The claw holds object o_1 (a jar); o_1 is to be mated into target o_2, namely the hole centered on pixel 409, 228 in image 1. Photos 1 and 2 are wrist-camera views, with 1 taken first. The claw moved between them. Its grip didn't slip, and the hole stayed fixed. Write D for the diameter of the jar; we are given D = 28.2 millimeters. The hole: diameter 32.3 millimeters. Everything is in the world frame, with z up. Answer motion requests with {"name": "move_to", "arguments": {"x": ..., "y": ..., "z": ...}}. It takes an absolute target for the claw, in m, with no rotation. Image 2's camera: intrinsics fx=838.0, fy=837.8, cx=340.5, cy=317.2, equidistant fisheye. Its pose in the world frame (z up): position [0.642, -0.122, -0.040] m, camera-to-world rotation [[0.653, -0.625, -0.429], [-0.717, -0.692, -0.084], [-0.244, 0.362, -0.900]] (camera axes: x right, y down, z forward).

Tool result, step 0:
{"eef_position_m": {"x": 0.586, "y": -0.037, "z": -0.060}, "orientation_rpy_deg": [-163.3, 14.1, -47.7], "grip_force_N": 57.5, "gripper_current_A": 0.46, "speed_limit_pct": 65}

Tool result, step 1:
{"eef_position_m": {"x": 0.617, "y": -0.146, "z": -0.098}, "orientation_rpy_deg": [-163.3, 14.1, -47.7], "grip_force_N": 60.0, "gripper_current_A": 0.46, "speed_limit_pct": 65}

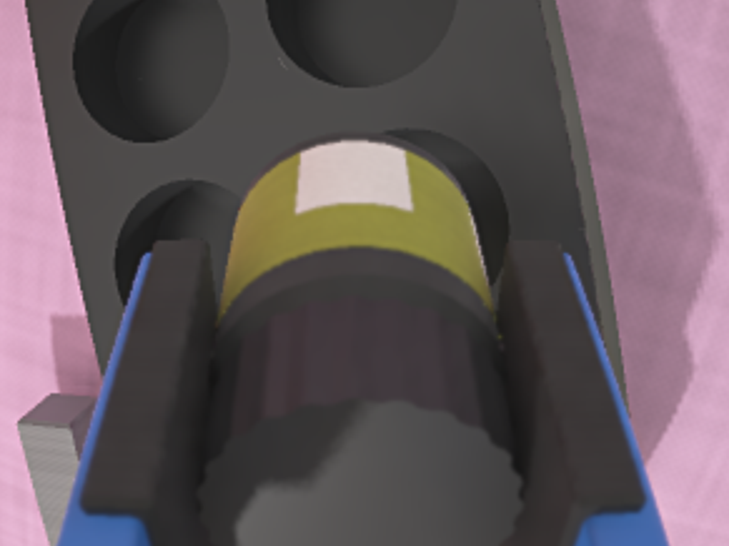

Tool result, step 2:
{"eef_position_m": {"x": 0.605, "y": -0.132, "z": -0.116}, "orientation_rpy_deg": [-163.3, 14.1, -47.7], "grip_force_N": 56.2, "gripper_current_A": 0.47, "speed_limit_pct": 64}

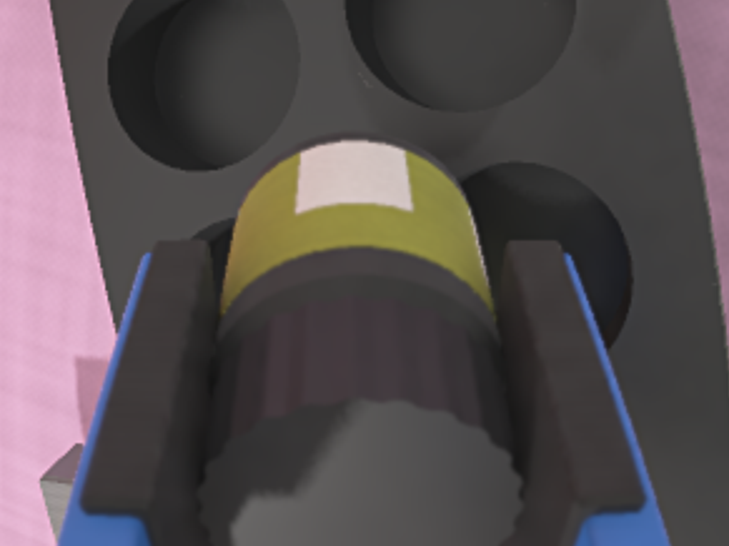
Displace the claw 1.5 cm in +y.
{"name": "move_to", "arguments": {"x": 0.605, "y": -0.117, "z": -0.116}}
